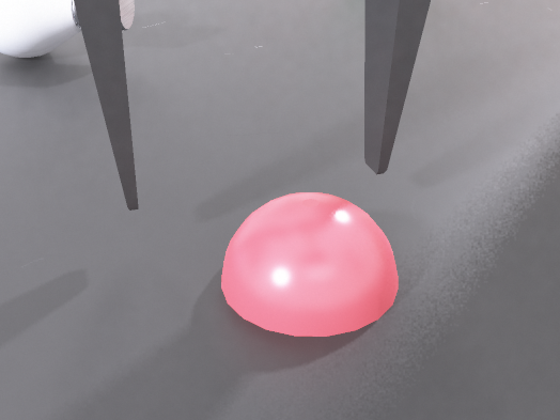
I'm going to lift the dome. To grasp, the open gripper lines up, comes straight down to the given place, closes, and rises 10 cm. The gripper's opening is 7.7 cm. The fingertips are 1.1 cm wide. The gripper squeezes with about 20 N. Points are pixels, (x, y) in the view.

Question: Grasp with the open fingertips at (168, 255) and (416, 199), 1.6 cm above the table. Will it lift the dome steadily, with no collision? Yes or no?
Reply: No
